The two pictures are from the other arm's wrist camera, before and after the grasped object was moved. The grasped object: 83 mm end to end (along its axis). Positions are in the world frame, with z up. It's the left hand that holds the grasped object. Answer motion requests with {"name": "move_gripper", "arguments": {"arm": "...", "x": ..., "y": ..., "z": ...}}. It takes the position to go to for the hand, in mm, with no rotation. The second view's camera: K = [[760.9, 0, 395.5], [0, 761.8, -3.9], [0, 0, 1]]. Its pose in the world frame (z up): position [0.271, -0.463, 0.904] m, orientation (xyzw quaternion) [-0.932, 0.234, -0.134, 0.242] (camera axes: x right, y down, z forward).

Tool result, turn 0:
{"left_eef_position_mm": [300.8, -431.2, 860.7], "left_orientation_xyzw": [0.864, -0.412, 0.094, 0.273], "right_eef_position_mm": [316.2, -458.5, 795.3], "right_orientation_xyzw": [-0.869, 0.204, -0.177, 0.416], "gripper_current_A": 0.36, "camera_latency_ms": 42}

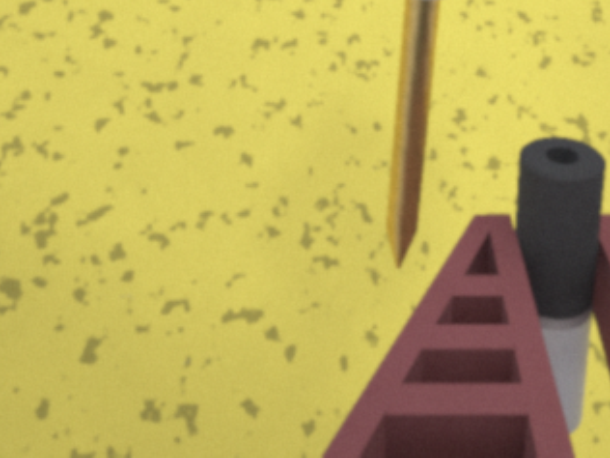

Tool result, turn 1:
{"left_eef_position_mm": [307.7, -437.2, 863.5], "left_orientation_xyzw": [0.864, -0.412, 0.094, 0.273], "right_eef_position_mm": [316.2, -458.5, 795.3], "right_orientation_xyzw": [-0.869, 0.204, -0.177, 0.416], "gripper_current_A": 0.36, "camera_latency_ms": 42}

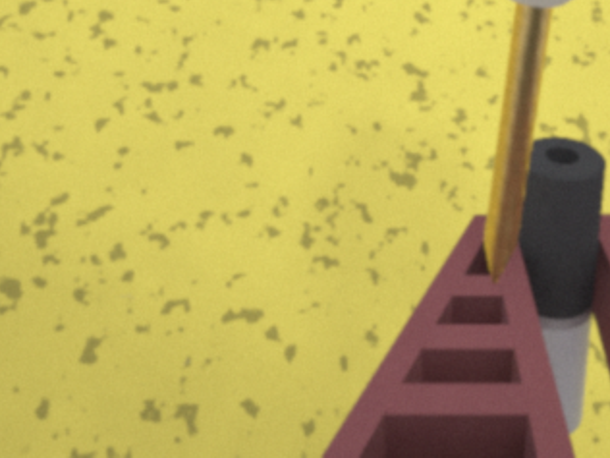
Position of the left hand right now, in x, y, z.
[307.7, -437.2, 863.5]

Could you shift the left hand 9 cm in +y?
{"name": "move_gripper", "arguments": {"arm": "left", "x": 307.7, "y": -347.2, "z": 863.5}}
